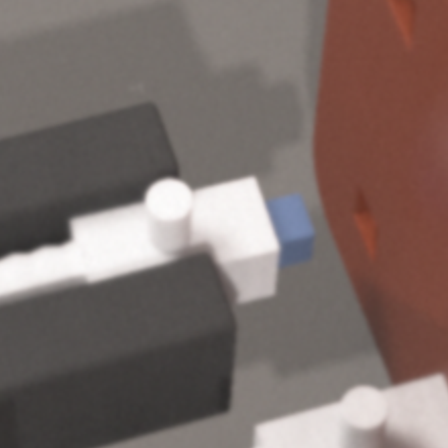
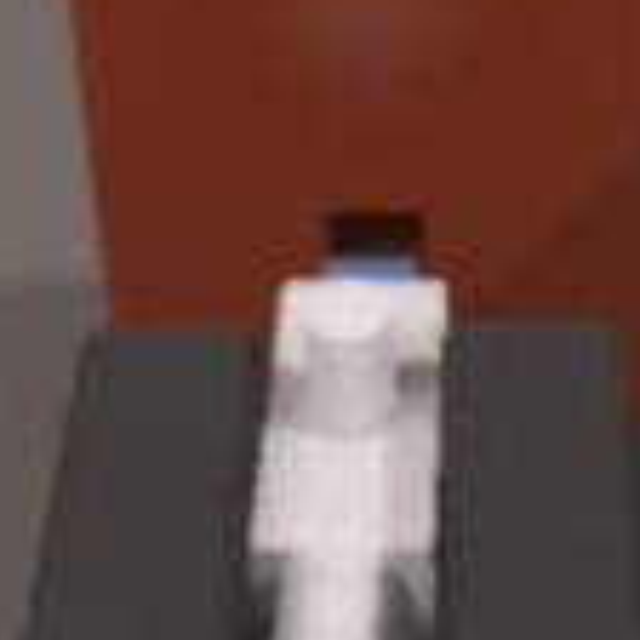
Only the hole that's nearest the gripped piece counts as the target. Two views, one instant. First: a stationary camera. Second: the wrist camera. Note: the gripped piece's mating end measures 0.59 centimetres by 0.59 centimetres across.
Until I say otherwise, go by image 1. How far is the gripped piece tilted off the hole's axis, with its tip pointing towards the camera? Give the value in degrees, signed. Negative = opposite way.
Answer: 1
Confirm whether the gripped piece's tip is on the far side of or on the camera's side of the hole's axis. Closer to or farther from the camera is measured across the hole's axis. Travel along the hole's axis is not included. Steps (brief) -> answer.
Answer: Image 1: tip at (306, 226), hole at (365, 222)
Image 2: tip at (371, 293), hole at (375, 253)
Let g be the gap along the axis, d the offset away from image 1's camera, and s the offset downward in image 1
s ≈ -1.4 mm
In image 1 it looks 6.9 mm out along the axis: 0.97 g + 0.24 d = 6.9
In image 2 it looks 2.6 mm out along the axis: 0.64 g + 0.7 d + 0.33 s = 2.6
Solving: g = 7.8 mm, d = -2.8 mm
Answer: Camera's side
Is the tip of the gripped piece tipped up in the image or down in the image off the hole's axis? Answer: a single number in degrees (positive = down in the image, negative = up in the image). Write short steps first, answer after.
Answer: Tip at (306, 226)
30 mm back along its center line: (58, 285)
If it were straight, that would be at (60, 292)
The difference has a component of 7.0 px up in the image
At about 8.68 px/mm, that's 7.0 / 8.68 = 0.8 mm
Its tail end leans asin(0.8 / 30) = 2° that way, so its tip points down in the image
Answer: 2
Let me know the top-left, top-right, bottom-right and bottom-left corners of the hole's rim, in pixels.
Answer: (358, 185), (377, 231), (373, 260), (354, 214)
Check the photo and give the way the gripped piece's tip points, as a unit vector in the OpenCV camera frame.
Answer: [0.96, -0.23, 0.14]
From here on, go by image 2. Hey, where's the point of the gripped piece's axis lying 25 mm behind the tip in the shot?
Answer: (347, 588)
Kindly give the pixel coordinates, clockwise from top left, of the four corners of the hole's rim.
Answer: (324, 216), (422, 213), (425, 289), (329, 292)
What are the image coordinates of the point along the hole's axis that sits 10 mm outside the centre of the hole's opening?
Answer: (371, 352)
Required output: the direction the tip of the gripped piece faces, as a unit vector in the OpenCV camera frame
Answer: [0.01, -0.48, 0.88]
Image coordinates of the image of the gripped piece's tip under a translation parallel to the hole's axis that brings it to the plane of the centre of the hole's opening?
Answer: (374, 218)
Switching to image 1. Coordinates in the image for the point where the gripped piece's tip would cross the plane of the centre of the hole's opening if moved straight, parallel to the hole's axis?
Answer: (368, 210)
